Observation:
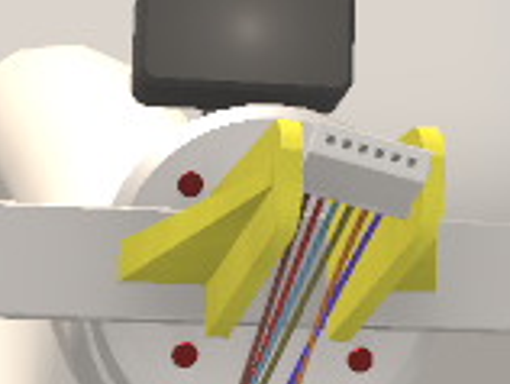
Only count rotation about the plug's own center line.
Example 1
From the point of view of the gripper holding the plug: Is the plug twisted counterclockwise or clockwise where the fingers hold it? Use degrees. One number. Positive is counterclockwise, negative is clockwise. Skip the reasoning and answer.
14.0

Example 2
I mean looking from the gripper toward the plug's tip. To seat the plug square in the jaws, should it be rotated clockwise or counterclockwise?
Clockwise

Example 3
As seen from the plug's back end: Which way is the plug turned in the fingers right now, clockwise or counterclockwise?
Counterclockwise

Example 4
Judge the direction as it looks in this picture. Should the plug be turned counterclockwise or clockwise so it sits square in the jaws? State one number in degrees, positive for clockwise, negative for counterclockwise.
-14.0

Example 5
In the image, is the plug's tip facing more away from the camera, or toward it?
Toward
